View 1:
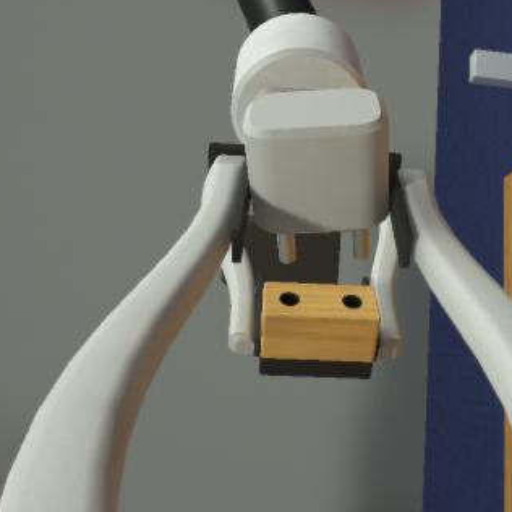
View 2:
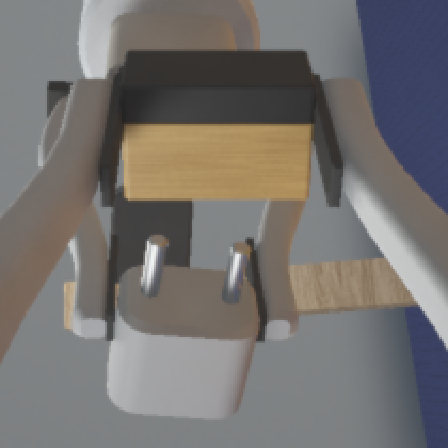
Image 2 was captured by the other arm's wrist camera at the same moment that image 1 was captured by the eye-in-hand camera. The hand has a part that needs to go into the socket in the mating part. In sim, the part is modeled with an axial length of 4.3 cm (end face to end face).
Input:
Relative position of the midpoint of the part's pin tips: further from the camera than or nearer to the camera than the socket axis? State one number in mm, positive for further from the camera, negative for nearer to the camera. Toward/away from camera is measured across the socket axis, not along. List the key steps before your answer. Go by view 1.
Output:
Tip at (324, 258), socket at (321, 300)
Gap along the axis ≈ 28.3 mm
Pushed straight in, it lands at (314, 339)
Its miss has a component of 40.1 px nearer to the camera
Scale that way ≈ 2.44 px/mm
Offset = 40.1 / 2.44 = 16.4 mm
Final answer: -16.4

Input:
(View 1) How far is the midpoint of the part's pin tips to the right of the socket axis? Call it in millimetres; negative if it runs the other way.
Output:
-0.4

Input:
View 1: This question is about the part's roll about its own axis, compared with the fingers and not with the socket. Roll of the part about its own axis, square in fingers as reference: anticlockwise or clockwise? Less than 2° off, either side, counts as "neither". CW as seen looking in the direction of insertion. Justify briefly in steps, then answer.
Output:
Across its tip, its midline runs from (279, 260) to (369, 256)
Square in the fingers, that would run from (279, 260) to (369, 256)
So it's rolled about 0°
Final answer: neither

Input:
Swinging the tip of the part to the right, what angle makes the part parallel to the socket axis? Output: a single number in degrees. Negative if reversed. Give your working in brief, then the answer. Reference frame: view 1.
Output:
Tip at (324, 258)
30 mm back along its center line: (317, 157)
If it were straight, that would be at (336, 156)
The difference has a component of 18.7 px to the left
At about 4.2 px/mm, that's 18.7 / 4.2 = 4.5 mm
Its tail end leans asin(4.5 / 30) = 9° that way, so its tip points to the right
Final answer: -9

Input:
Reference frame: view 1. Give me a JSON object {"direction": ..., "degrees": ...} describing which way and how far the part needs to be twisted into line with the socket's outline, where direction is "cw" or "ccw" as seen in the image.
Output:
{"direction": "ccw", "degrees": 3}

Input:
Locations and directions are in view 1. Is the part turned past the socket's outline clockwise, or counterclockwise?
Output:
clockwise
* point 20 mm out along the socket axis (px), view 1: (327, 246)
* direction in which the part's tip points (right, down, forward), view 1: [0.07, 0.89, 0.44]
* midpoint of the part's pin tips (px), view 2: (200, 242)
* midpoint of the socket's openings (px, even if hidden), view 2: (215, 177)
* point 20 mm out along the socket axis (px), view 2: (214, 259)
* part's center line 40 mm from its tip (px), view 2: (175, 373)
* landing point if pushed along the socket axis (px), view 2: (200, 134)
